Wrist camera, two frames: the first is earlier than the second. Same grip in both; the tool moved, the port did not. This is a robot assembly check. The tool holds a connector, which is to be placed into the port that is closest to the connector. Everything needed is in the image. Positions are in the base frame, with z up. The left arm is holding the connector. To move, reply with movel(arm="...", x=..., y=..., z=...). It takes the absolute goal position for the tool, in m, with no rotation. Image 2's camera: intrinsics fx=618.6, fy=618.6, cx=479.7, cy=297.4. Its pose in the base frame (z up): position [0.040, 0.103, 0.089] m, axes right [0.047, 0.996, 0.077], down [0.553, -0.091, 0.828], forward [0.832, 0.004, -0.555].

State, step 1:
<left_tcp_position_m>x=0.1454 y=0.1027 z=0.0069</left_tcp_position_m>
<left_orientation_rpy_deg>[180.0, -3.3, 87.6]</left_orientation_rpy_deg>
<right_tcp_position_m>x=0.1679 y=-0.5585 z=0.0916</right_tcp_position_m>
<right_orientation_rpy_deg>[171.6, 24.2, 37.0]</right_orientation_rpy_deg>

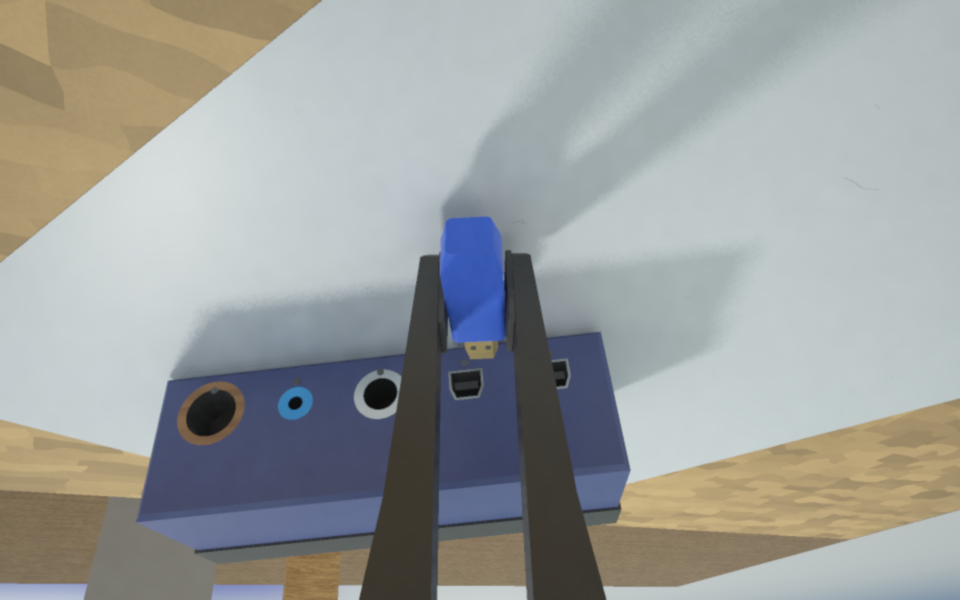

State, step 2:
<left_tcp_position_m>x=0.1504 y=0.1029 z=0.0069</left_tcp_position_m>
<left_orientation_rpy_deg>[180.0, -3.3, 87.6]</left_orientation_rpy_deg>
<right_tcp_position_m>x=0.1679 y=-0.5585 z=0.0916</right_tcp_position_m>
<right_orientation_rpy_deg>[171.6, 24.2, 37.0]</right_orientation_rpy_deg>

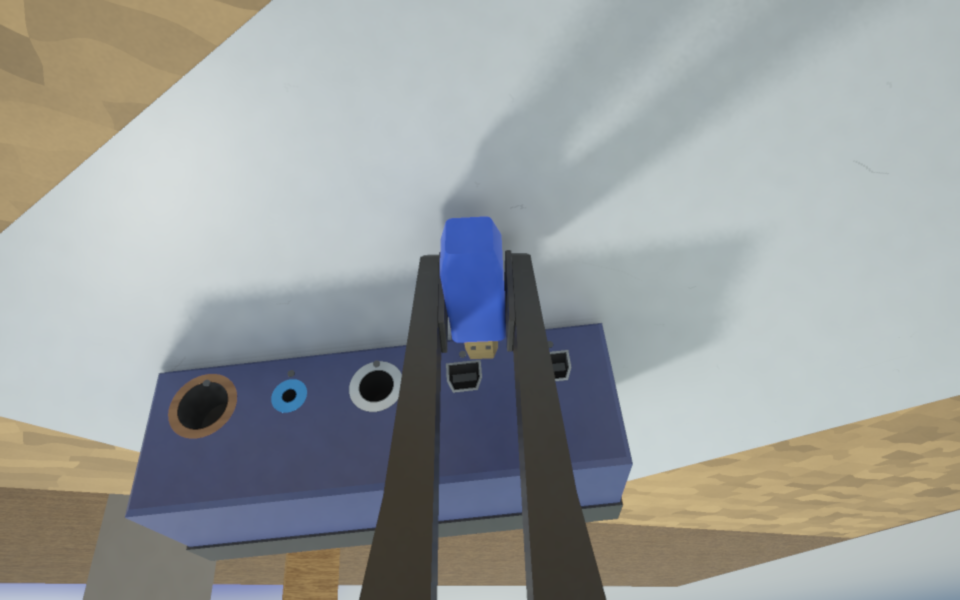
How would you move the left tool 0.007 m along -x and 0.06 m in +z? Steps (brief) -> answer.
Now at x=0.1504 y=0.1029 z=0.0069
Move by x=-0.0070 y=0.0000 z=0.0600
x: 0.1504 - 0.0070 = 0.1434
y: 0.1029 + 0.0000 = 0.1029
z: 0.0069 + 0.0600 = 0.0669
Answer: movel(arm="left", x=0.1434, y=0.1029, z=0.0669)
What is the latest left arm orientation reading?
[180.0, -3.3, 87.6]
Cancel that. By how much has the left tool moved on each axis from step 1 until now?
x=0.0050 y=0.0002 z=0.0000
